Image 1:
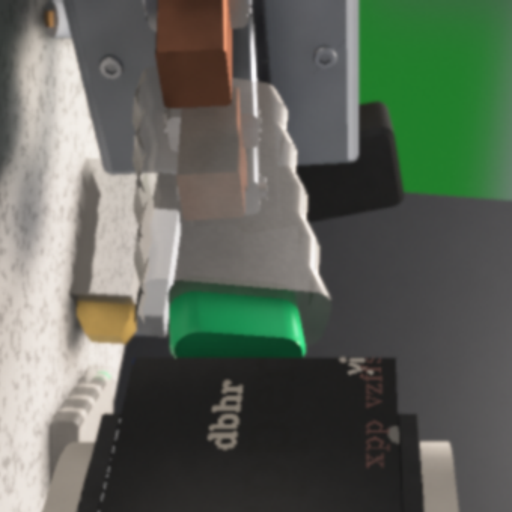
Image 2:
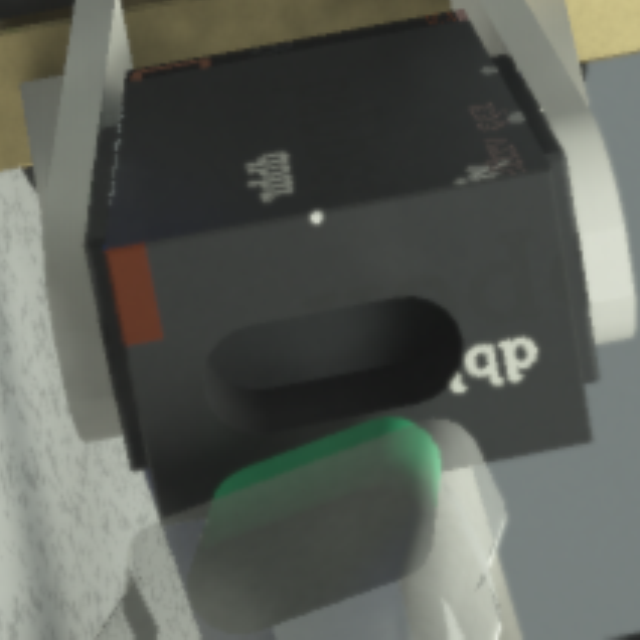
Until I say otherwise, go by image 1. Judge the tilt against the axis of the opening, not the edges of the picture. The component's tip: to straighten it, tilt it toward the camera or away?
Away, by 2.6°.
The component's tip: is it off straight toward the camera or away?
Toward, by 2.6°.
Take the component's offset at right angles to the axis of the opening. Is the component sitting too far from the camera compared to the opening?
No
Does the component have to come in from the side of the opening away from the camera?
No
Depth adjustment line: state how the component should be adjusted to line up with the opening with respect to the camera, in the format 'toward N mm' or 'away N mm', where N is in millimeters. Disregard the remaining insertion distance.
away 6.6 mm
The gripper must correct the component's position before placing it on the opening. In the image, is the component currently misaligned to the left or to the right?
To the left
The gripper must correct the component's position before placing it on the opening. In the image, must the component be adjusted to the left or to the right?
To the right
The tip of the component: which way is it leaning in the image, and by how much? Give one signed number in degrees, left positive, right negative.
-9.7°
